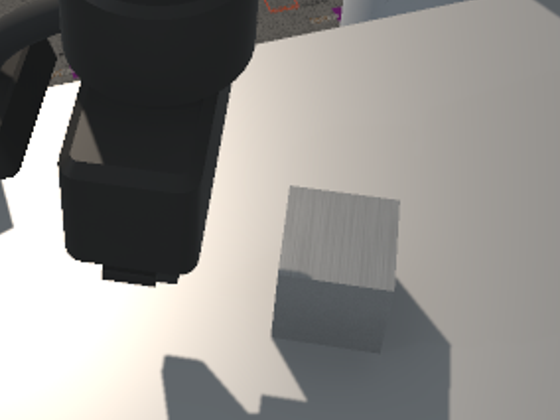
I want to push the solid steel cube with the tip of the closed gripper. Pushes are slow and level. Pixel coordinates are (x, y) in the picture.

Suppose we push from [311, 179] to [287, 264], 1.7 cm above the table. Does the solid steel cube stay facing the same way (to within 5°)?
No.
